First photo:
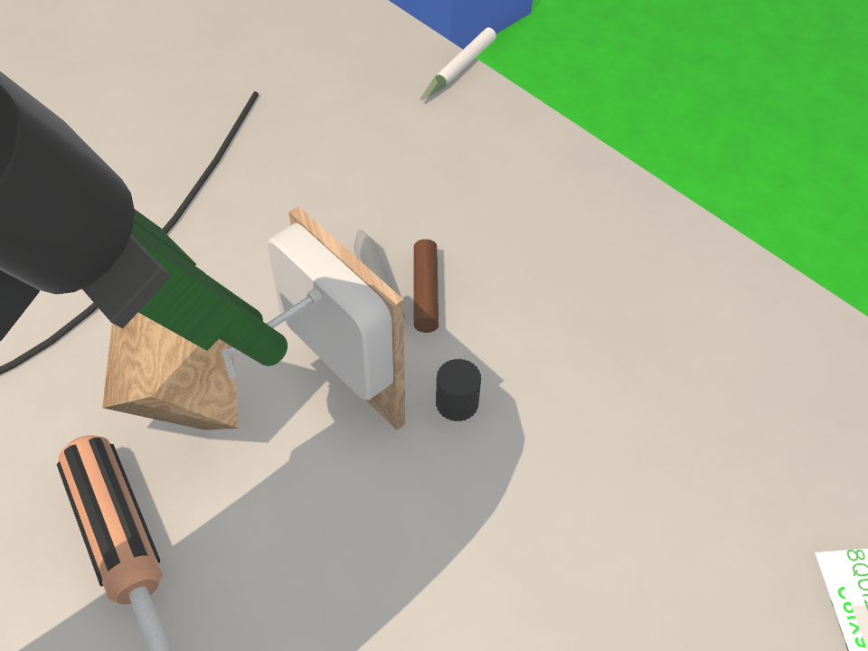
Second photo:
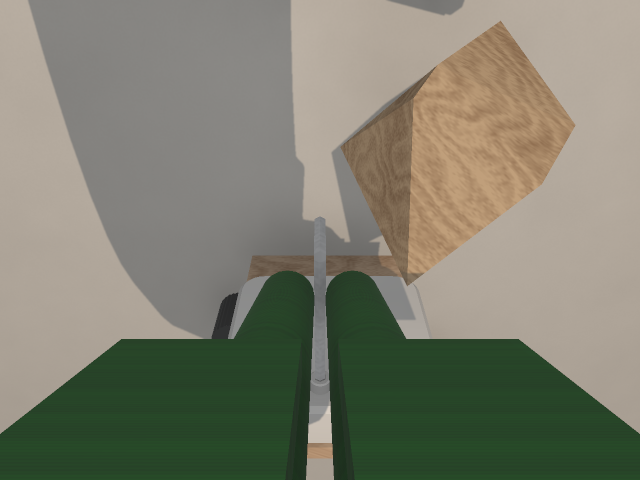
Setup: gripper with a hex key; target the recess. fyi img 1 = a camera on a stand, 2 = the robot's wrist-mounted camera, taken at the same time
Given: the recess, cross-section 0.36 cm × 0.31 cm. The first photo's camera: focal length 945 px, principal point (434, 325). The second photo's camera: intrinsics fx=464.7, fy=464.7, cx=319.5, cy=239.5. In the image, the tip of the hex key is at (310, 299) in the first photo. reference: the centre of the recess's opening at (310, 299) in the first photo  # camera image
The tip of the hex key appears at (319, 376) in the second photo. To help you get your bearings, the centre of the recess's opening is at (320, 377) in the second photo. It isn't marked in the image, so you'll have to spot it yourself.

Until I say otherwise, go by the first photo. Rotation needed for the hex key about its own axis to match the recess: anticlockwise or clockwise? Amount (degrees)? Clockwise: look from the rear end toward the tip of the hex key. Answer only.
0 degrees

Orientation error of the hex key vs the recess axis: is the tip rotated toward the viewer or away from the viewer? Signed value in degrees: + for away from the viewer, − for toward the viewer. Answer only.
0

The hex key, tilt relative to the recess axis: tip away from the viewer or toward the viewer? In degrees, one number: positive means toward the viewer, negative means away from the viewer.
0

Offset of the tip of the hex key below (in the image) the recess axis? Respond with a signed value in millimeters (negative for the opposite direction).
0.0
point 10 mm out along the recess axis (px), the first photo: (291, 311)
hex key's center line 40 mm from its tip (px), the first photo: (232, 350)
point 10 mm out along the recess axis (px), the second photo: (320, 352)
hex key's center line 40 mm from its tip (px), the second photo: (320, 262)
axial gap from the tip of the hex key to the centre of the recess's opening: 0.2 mm
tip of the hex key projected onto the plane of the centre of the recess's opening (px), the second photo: (319, 377)
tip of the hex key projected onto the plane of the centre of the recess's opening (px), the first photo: (310, 299)

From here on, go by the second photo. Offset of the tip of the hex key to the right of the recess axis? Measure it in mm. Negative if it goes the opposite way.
-0.1
